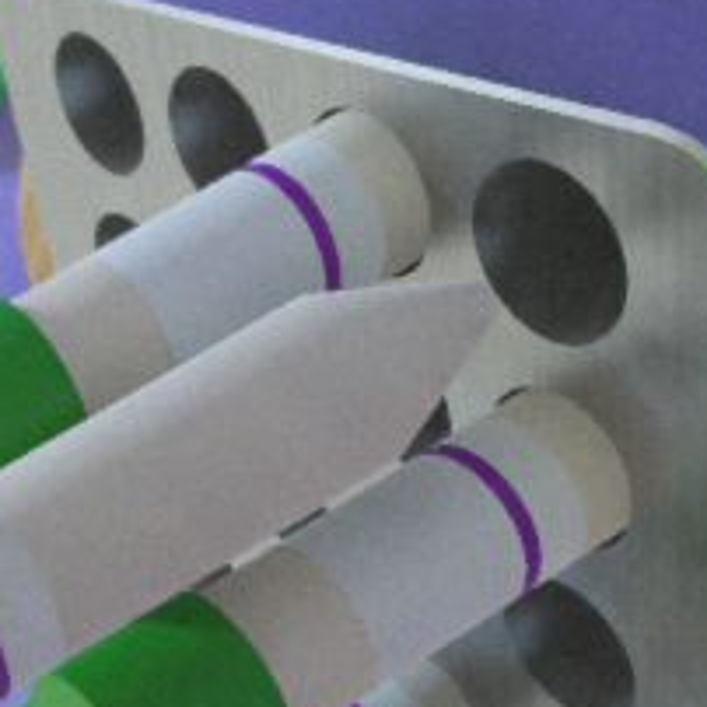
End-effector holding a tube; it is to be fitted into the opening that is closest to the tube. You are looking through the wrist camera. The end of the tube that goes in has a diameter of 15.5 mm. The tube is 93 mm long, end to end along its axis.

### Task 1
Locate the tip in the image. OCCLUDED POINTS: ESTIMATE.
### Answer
[482, 300]
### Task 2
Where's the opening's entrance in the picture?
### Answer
[546, 254]
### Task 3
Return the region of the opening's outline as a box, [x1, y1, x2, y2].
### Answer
[472, 158, 627, 346]
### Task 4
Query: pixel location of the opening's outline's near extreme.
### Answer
[608, 216]
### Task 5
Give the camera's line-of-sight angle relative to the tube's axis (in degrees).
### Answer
58
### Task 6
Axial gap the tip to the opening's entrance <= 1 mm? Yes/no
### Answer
No
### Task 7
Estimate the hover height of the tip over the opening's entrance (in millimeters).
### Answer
8
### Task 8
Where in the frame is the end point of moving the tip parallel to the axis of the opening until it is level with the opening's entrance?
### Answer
[556, 255]
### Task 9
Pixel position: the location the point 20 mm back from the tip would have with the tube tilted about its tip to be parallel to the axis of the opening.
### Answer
[286, 418]
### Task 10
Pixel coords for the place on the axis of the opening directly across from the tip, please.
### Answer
[473, 299]
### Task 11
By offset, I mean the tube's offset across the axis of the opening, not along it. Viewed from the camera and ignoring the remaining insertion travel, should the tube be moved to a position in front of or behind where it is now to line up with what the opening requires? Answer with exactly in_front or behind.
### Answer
behind
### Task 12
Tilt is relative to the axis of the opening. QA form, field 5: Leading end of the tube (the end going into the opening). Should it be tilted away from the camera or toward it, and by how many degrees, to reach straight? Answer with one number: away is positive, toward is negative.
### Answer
2°
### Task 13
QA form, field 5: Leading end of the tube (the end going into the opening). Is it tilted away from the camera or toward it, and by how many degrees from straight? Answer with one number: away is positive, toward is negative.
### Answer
-2°
